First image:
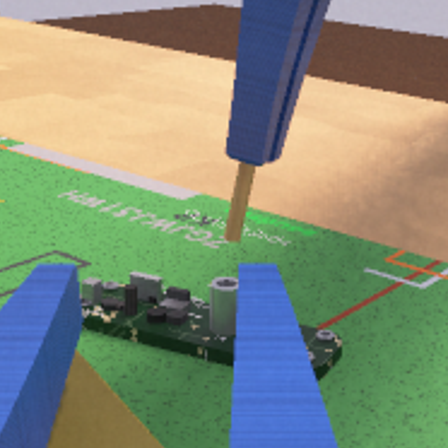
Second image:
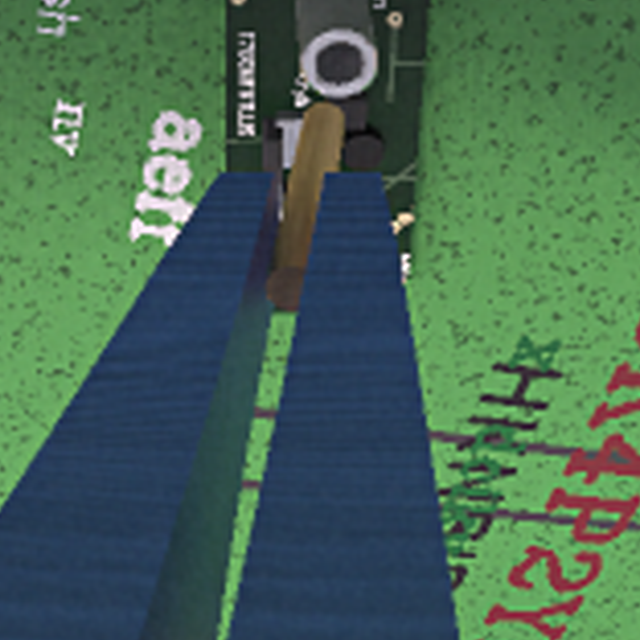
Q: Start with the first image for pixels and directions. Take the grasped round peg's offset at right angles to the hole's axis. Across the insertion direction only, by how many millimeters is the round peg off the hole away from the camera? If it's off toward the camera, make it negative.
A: +2.3 mm

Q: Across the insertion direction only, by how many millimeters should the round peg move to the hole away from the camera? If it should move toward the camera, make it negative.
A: -2.3 mm

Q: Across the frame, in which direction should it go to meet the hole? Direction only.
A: left

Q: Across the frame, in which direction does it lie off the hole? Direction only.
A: right

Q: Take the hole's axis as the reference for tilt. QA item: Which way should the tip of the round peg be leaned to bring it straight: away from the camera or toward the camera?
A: The tip should be leaned 4° away from the camera.

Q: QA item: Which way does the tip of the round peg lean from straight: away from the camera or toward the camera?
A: The tip leans 4° toward the camera.

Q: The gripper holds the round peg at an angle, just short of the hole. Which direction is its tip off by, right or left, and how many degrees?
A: Left, 11 degrees
